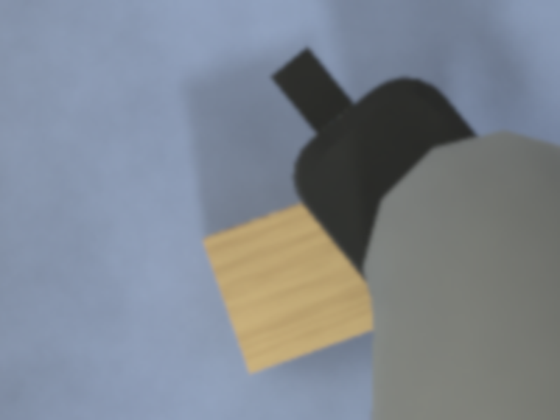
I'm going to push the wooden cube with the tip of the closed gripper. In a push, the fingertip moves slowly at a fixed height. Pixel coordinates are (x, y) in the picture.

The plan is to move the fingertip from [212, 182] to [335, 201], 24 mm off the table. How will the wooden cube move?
It slides, and turns clockwise by about 20° (seen from above).
